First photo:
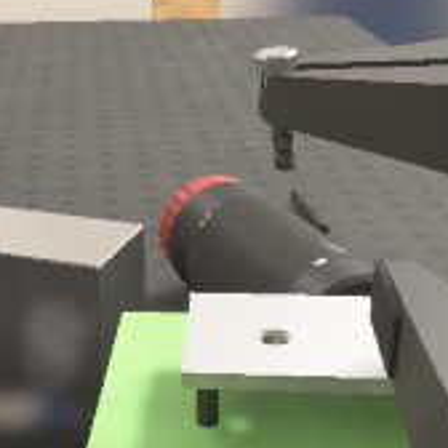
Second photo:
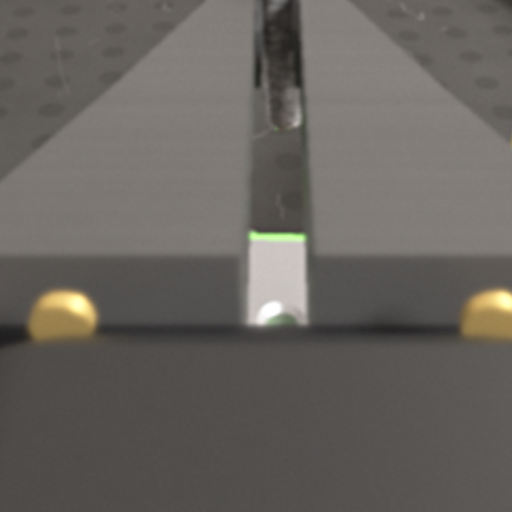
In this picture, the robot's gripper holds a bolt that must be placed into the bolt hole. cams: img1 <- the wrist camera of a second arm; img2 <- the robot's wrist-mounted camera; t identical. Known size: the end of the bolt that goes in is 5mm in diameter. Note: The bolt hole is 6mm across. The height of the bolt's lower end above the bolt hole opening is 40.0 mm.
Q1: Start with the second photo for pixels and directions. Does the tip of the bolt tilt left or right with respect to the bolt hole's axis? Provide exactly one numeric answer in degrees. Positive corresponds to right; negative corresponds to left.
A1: +3
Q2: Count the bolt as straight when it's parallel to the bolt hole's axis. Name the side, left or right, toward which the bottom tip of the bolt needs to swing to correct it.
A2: left
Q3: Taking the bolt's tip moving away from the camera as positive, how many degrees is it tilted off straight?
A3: -6°
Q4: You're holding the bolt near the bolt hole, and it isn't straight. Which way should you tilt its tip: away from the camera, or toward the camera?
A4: away
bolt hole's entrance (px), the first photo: [274, 336]
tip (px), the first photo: [284, 167]
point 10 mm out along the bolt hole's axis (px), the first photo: [276, 296]
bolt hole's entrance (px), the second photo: [281, 320]
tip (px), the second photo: [283, 122]
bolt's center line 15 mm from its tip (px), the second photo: [278, 29]
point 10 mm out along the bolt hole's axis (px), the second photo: [281, 274]
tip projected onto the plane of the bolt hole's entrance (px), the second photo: [282, 324]
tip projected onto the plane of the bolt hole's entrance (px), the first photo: [278, 336]
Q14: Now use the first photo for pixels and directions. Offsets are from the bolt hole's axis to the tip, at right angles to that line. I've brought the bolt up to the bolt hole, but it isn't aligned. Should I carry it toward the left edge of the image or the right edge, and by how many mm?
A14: The left edge, 1 mm
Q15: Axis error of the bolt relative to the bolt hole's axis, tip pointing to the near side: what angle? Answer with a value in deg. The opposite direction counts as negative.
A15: -3
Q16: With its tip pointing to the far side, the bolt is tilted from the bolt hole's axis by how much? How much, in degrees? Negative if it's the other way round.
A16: +3
